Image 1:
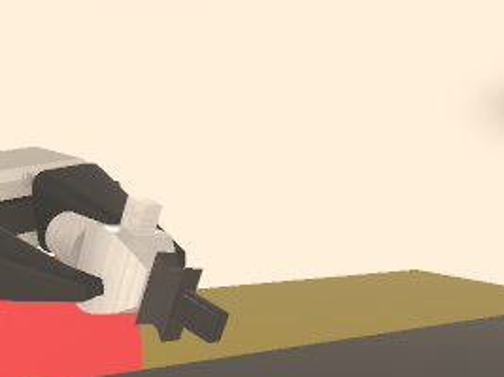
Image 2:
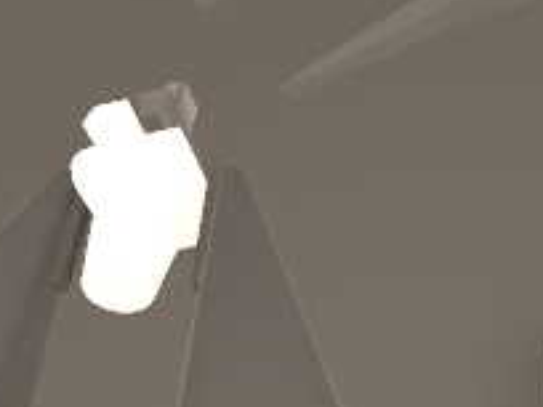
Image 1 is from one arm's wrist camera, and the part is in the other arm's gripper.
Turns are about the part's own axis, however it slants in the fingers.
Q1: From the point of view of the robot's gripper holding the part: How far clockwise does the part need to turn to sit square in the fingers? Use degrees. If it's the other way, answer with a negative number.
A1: +16
